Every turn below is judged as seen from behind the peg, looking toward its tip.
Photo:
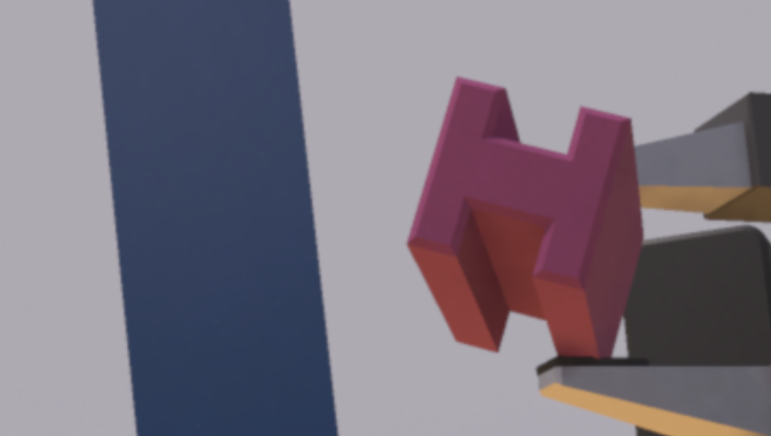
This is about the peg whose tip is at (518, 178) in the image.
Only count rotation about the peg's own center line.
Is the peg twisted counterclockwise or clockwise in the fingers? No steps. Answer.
counterclockwise

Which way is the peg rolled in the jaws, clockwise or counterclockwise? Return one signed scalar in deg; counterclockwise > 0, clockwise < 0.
20
